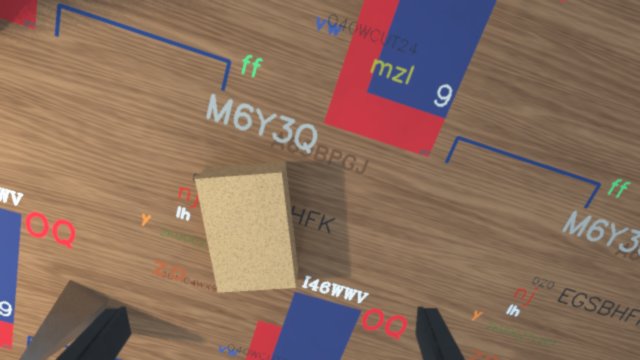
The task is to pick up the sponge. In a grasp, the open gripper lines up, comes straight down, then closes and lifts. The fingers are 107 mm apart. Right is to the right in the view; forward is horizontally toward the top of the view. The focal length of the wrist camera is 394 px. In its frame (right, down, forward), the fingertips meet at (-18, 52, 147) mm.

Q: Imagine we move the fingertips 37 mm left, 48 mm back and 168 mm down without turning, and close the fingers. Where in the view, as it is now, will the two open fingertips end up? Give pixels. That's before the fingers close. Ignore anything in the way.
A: (190, 229) and (321, 229)

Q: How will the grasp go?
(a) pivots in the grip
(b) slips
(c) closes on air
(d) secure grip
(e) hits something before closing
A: d

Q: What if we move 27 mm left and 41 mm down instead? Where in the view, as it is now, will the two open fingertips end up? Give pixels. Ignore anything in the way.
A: (113, 261) and (339, 260)

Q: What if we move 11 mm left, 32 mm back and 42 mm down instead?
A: (156, 317) and (370, 316)

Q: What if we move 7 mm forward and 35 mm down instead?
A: (163, 255) and (400, 254)

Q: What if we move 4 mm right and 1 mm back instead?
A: (141, 321) and (428, 321)

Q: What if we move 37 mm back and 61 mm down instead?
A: (192, 301) and (386, 301)

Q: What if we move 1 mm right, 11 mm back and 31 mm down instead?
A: (167, 294) and (401, 294)
